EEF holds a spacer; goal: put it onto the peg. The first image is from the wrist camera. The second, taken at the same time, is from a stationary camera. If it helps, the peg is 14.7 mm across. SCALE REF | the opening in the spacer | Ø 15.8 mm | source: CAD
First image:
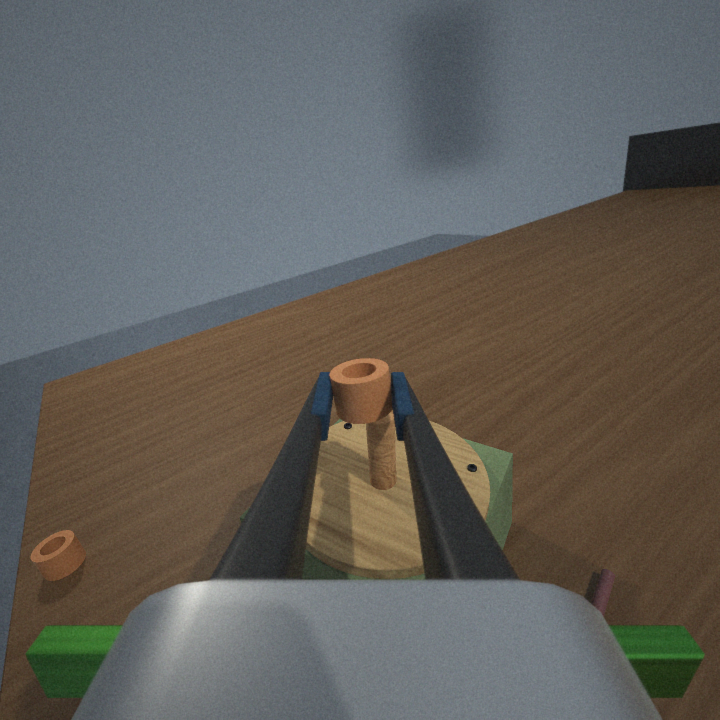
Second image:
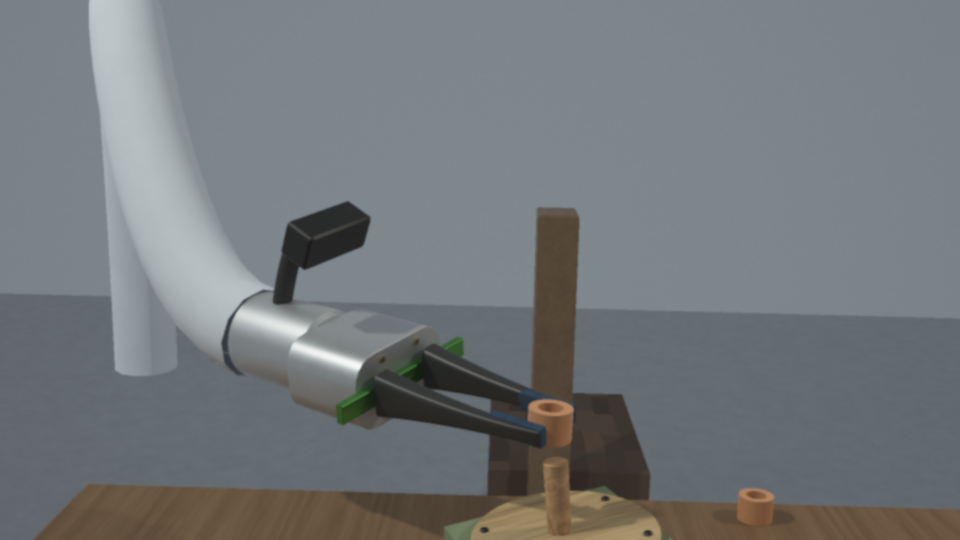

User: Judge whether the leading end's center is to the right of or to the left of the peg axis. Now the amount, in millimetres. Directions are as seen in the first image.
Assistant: Left, 7 mm

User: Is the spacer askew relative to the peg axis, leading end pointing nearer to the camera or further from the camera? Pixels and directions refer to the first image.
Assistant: Nearer

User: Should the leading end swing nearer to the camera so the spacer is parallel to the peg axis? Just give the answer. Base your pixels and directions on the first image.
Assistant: No

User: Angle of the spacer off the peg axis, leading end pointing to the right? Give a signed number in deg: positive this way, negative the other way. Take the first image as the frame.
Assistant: 4

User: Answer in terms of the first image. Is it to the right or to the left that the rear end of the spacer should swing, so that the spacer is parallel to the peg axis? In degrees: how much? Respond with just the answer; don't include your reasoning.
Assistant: Right, 4°

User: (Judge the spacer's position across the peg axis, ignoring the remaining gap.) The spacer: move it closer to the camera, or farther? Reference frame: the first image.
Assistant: Farther

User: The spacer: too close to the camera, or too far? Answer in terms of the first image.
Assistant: Too close
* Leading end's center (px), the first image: (364, 408)
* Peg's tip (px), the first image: (379, 415)
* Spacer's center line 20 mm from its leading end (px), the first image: (358, 370)
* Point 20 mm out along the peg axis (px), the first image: (378, 381)
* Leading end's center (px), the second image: (548, 438)
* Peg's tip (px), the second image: (555, 462)
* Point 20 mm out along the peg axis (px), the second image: (553, 430)
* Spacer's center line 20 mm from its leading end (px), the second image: (551, 407)
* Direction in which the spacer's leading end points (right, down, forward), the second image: [-0.05, 0.97, 0.24]
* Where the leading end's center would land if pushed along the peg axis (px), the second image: (549, 455)
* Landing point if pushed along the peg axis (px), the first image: (366, 426)
